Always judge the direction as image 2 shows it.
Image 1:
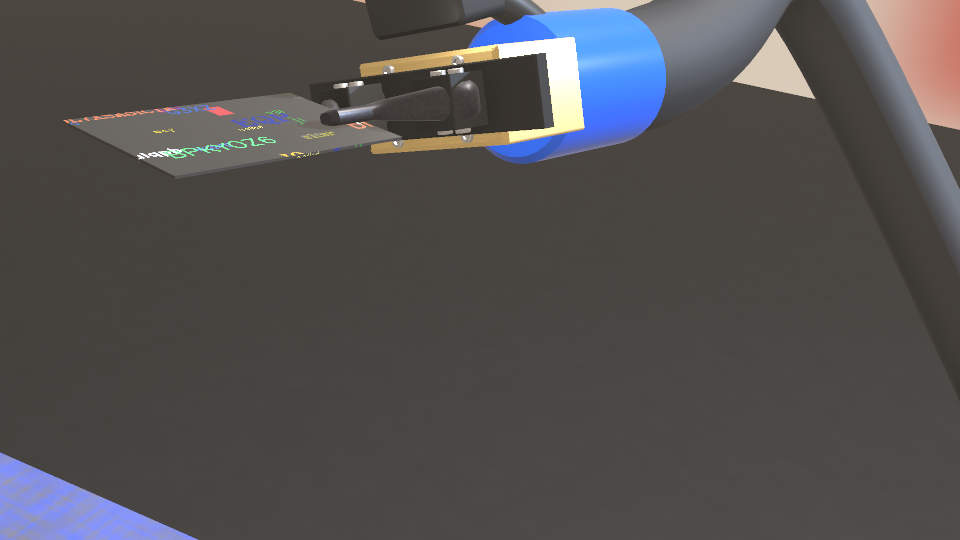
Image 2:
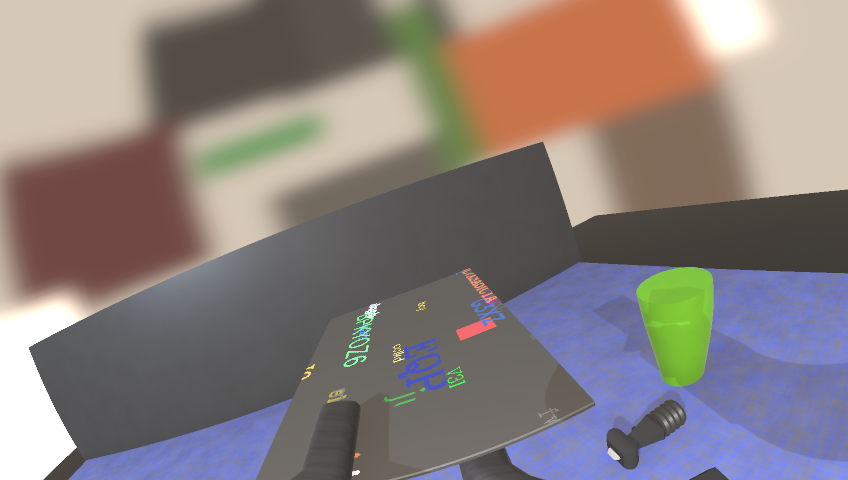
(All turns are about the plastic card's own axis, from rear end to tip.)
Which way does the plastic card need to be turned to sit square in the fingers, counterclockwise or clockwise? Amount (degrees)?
20° clockwise

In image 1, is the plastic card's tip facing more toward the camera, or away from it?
toward
